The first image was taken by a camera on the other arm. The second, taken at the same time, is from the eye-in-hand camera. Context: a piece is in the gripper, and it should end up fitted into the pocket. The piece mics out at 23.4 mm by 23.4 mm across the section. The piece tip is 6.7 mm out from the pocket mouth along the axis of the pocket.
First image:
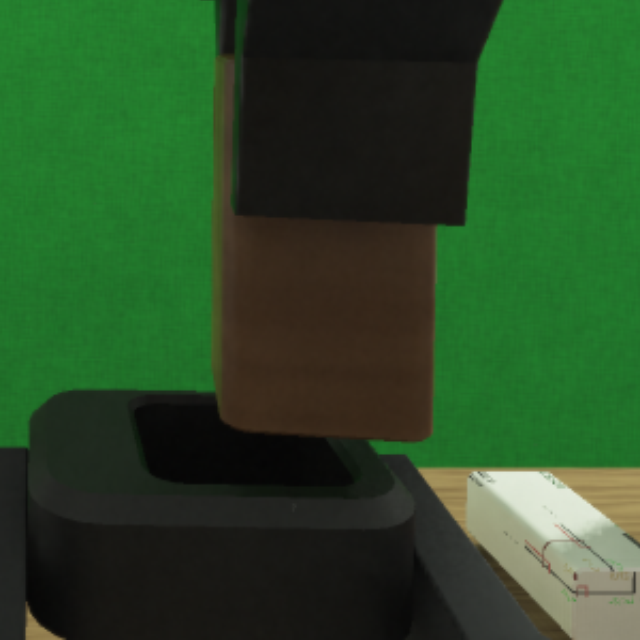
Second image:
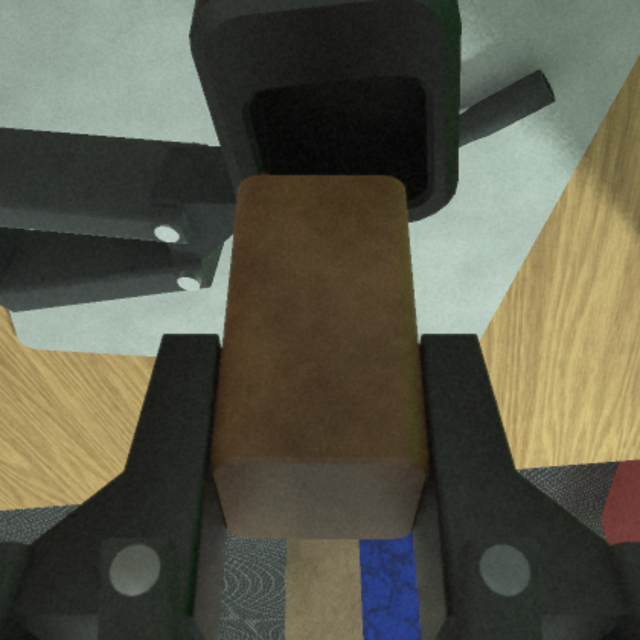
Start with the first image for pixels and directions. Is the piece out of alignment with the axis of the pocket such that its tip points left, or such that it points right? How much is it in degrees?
Right, 0.6 degrees
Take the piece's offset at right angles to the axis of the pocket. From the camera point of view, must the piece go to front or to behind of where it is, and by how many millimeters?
To behind, 2 mm
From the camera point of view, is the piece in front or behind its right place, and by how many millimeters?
In front, 2 mm
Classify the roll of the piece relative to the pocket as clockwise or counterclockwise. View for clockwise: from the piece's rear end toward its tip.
Clockwise
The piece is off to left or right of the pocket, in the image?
Right
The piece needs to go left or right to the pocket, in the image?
Left
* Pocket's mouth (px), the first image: (235, 435)
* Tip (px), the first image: (311, 397)
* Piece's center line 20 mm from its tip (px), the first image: (314, 237)
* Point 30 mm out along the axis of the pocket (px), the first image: (240, 203)
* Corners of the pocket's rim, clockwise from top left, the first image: (131, 396), (302, 399), (363, 483), (152, 479)
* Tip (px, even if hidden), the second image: (321, 229)
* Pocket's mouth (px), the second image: (343, 154)
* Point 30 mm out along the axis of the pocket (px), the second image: (347, 327)
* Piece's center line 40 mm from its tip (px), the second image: (319, 487)
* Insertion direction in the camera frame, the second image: [0.00, -0.79, 0.61]
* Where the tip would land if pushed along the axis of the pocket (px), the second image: (321, 196)
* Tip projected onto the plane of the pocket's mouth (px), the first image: (310, 451)
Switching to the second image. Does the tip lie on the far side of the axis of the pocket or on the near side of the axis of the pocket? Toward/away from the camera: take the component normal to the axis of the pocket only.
Far side
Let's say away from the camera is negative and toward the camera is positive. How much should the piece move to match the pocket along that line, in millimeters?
+9 mm
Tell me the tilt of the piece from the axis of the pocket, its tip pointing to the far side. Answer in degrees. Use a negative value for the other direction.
0.6
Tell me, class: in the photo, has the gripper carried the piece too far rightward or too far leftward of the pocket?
It has carried it too far leftward.
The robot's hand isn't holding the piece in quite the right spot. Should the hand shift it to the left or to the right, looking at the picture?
It should shift it to the right.
